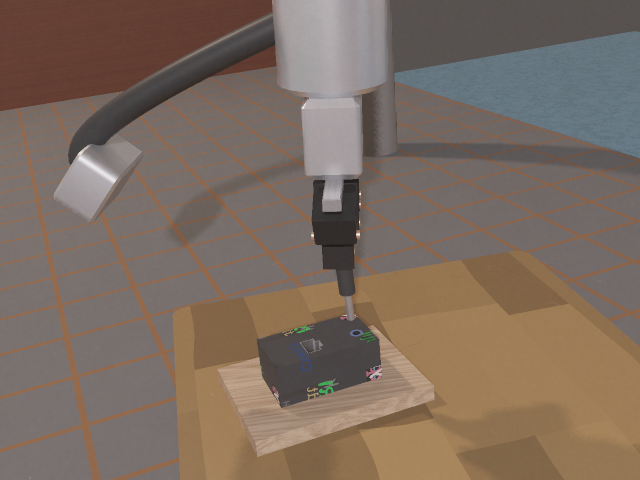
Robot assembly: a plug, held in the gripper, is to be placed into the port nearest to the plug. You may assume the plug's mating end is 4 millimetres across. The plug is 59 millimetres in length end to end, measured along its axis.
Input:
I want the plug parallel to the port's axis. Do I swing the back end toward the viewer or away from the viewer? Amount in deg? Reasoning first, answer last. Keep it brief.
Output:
If it were straight, the plug would be seen about 61° from end-on
It's seen about 53° from end-on
Its back end leans 61 - 53 = 8° toward the viewer, so its tip points away from the viewer
=> away, 8°
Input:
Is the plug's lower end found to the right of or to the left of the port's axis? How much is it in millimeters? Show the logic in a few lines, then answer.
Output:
Tip at (351, 319), port at (356, 333)
Gap along the axis ≈ 8.5 mm
Pushed straight in, it lands at (352, 333)
Its miss has a component of 4.0 px to the left
Scale that way ≈ 1.85 px/mm
Offset = 4.0 / 1.85 = 2.2 mm
=> left, 2.2 mm
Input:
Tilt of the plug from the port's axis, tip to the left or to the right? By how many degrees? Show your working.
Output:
Tip at (351, 319)
30 mm back along its center line: (344, 272)
If it were straight, that would be at (347, 268)
The difference has a component of 2.6 px to the left
At about 1.93 px/mm, that's 2.6 / 1.93 = 1.3 mm
Its back end leans asin(1.3 / 30) = 2° that way, so its tip points to the right
=> right, 2°
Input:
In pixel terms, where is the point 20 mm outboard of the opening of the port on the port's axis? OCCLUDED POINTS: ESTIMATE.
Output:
(353, 300)
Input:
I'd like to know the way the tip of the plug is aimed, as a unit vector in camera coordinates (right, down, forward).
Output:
[0.13, 0.85, 0.51]
